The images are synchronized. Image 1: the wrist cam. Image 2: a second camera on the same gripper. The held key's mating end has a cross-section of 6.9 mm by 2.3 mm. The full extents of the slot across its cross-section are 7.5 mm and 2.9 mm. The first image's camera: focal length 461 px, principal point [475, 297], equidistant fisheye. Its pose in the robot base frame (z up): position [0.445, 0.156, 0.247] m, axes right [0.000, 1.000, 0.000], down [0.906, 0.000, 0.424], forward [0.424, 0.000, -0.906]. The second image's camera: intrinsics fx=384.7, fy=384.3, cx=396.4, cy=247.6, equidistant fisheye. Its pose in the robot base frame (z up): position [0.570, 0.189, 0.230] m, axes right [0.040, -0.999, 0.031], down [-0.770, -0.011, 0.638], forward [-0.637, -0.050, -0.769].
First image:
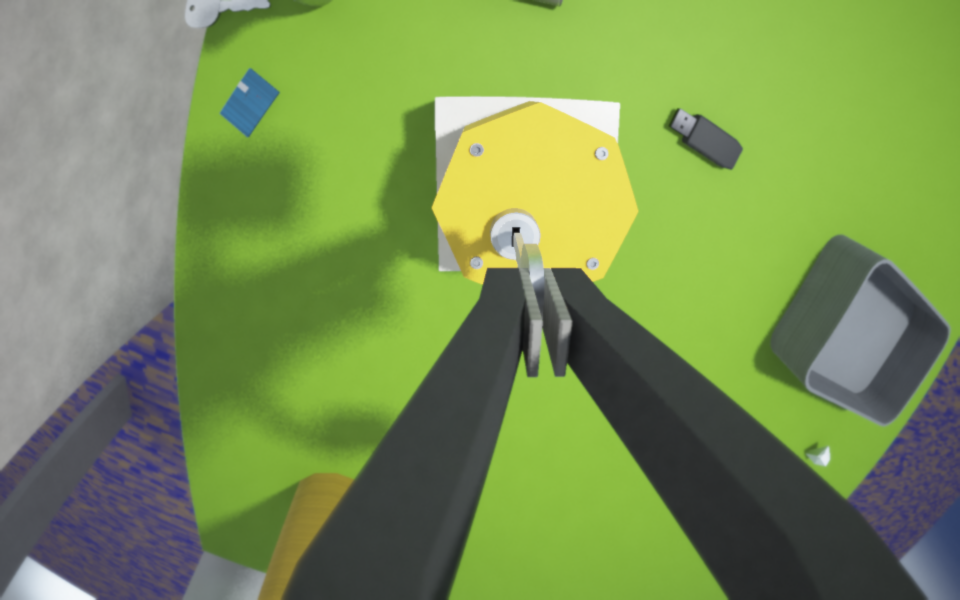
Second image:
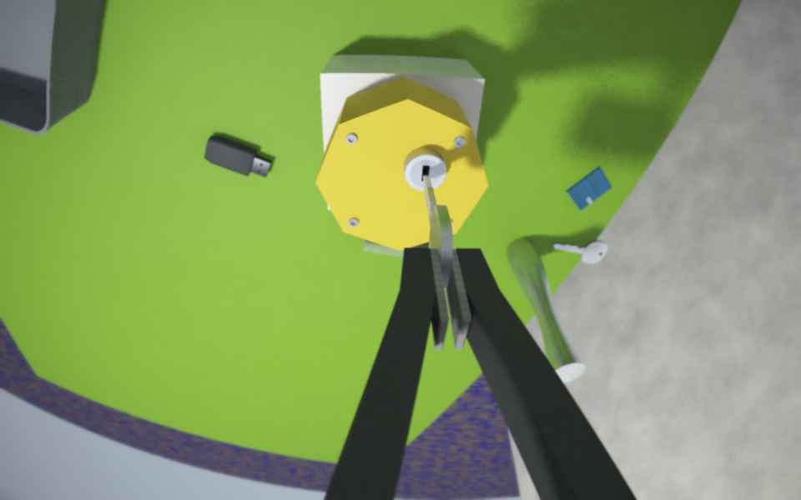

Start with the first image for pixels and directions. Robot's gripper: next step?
It's lined up and straight, so push it straight in.

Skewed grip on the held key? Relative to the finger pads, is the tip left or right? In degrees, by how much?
0°

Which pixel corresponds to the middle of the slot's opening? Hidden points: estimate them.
[515, 237]

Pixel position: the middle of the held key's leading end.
[516, 239]

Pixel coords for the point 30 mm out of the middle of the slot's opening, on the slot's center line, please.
[524, 268]

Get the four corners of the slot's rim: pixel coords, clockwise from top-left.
[511, 226], [520, 226], [519, 247], [511, 247]

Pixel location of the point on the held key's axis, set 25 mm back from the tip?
[523, 266]

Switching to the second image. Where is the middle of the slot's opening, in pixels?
[425, 173]

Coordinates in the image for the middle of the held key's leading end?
[426, 177]

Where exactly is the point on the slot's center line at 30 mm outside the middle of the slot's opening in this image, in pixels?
[433, 214]

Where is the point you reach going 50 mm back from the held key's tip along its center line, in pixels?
[441, 259]

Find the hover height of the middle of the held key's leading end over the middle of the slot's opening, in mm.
3.4 mm

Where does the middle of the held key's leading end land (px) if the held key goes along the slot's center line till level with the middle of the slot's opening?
[425, 173]

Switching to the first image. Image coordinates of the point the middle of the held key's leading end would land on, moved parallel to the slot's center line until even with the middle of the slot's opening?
[515, 236]
